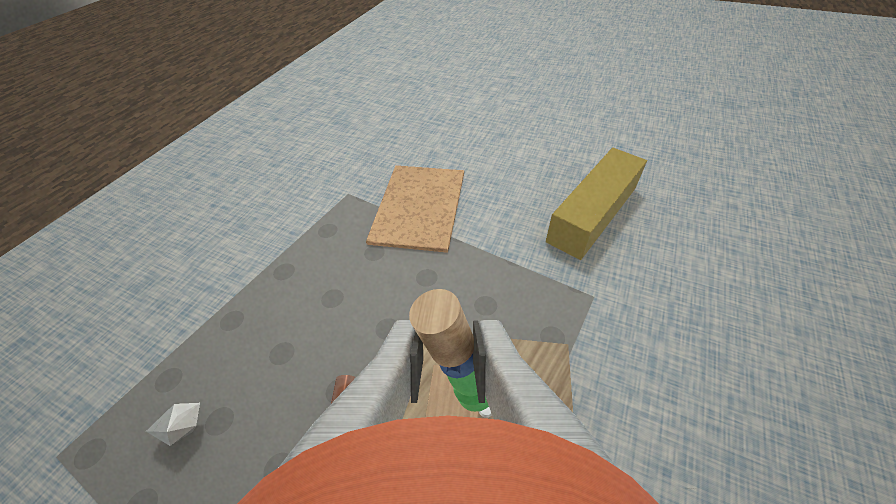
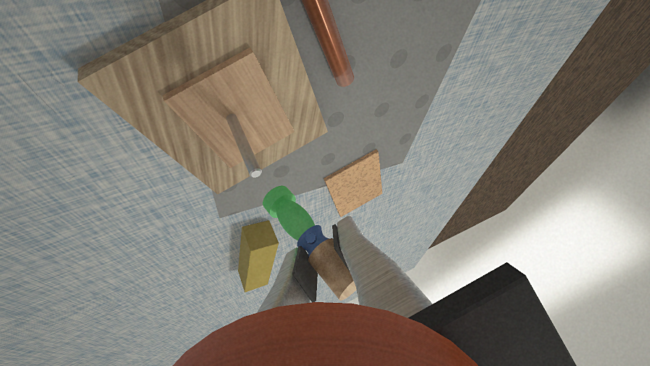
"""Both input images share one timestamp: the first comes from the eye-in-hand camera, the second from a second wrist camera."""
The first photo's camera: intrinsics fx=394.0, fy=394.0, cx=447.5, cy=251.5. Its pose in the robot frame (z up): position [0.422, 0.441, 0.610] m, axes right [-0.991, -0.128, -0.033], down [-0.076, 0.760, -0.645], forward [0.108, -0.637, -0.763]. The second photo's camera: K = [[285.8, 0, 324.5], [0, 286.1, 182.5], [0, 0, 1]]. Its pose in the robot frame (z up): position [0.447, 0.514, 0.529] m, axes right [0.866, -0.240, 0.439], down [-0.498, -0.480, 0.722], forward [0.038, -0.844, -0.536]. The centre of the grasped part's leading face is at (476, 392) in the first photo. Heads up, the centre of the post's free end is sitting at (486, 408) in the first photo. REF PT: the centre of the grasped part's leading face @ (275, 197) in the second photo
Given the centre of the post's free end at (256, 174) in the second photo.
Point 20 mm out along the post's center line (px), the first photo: (488, 394)
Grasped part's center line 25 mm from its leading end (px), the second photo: (299, 225)
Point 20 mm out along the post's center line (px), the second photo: (266, 197)
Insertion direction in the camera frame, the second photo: [-0.44, -0.72, 0.54]
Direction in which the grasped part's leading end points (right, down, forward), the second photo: [-0.62, -0.59, 0.51]
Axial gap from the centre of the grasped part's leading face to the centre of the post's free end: 24.5 mm
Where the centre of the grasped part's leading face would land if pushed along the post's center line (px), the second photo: (262, 168)
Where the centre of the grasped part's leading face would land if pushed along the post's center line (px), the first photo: (475, 410)
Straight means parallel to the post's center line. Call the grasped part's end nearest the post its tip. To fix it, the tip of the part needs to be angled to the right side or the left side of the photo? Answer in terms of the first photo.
It needs to be angled to the left side.
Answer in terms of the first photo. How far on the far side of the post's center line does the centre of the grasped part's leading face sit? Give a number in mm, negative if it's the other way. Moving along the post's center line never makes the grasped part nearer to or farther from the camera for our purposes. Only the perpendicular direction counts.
-1.5
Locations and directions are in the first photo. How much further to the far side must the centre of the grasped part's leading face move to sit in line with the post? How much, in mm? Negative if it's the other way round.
+1.5
